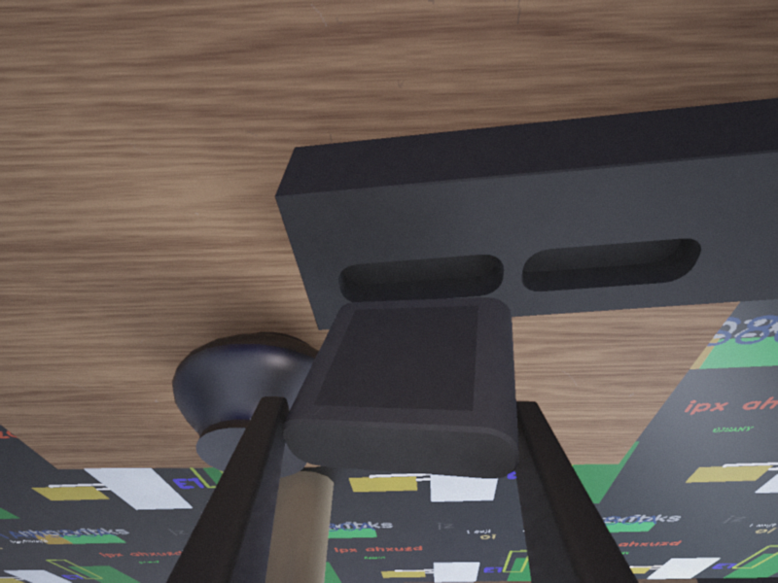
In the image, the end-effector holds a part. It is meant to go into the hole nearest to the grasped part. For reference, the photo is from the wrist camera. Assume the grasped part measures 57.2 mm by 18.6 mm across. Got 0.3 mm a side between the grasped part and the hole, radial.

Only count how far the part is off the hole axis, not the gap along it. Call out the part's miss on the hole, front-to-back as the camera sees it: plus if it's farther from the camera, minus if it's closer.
+3 mm
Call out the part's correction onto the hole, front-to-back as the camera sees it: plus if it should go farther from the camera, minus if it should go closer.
-3 mm
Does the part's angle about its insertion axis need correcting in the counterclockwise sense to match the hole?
No.
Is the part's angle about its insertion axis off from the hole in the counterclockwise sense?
Yes.
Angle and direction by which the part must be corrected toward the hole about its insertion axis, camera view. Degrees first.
6° clockwise
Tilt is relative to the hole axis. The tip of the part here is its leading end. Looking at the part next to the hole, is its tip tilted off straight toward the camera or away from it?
Its tip is tilted off away from the camera.
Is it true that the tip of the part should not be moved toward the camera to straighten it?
No
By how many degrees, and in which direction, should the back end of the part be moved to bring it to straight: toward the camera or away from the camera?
8°, away from the camera
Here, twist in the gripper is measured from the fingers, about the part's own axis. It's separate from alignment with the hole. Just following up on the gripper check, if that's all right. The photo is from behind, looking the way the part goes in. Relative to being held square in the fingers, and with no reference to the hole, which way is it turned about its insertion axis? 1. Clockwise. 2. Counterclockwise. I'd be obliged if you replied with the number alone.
2
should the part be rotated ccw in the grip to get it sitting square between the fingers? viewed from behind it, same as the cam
no
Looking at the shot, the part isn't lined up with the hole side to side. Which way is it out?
Left
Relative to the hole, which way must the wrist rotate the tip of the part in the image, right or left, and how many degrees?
Left, 11 degrees
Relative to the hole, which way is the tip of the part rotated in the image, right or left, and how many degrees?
Right, 11 degrees
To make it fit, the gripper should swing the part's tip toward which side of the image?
Left
